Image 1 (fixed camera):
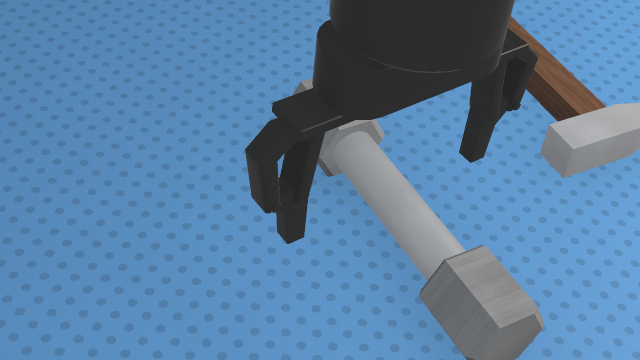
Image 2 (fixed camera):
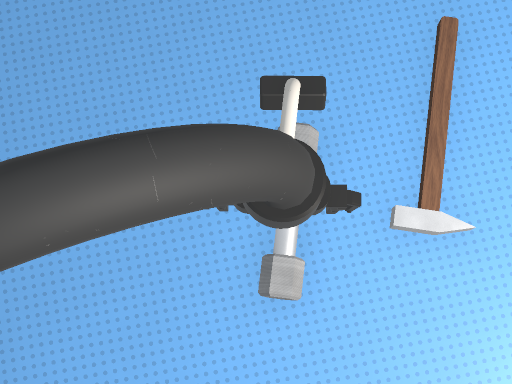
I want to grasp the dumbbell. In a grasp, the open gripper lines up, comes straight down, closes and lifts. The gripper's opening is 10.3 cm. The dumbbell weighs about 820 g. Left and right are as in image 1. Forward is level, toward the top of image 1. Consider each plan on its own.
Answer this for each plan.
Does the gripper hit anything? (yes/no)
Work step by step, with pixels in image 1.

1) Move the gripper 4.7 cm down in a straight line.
Path of the gripper's tip: (385, 192) to (374, 255)
Height above the table: 3.9 cm to -0.8 cm
After 4.0 cm, a finger hits the table at (298, 291).
Answer: yes

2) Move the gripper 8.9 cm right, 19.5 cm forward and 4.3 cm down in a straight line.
Path of the gripper's tip: (385, 192) to (494, 41)
Height above the table: 3.9 cm to -0.4 cm
After 6.9 cm, a finger hits the dumbbell at (356, 170).
Answer: yes

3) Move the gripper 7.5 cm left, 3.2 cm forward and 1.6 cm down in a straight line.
Path of the gripper's tip: (385, 192) to (236, 162)
Height above the table: 3.9 cm to 2.3 cm
After 5.1 cm, a finger hits the dumbbell at (368, 136).
Answer: yes
